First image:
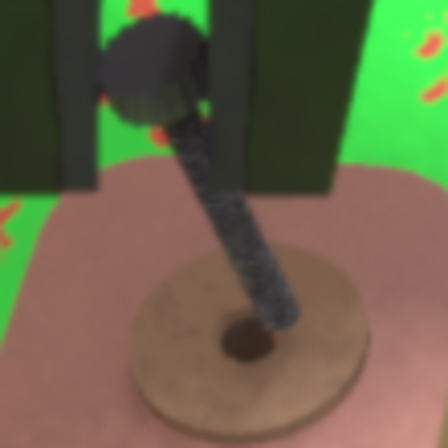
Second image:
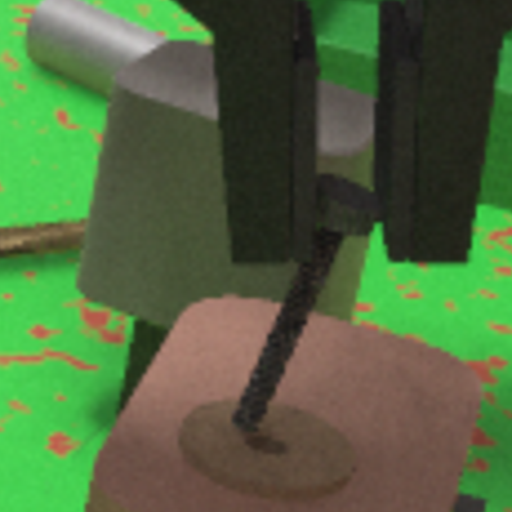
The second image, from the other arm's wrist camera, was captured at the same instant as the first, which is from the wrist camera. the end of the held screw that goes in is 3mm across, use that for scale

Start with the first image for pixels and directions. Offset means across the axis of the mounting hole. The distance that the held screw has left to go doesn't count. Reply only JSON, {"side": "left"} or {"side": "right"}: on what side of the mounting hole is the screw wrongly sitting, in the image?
{"side": "right"}
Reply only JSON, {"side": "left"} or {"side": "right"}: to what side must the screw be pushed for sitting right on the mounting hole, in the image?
{"side": "left"}
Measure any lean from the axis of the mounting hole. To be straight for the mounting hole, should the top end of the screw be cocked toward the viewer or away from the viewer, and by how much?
Toward the viewer, 2°
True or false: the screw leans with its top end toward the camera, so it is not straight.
False
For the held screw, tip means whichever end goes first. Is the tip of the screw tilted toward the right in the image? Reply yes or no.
yes
